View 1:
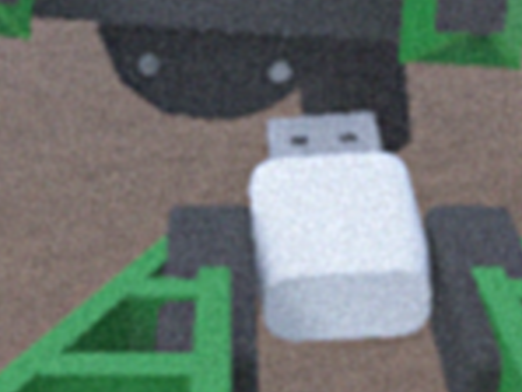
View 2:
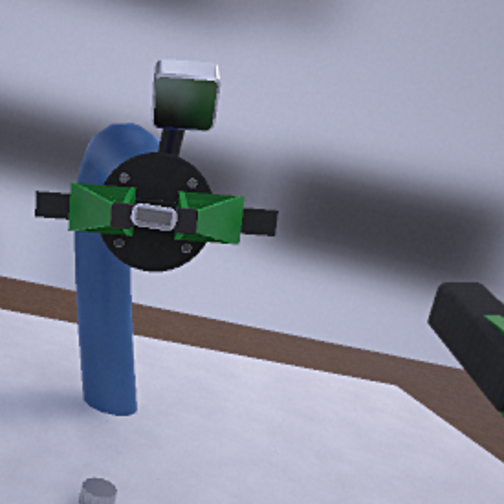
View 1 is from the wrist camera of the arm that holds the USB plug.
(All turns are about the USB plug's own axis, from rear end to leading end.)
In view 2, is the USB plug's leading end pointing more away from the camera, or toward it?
toward
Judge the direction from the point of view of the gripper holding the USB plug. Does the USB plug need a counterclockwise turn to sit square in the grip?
no
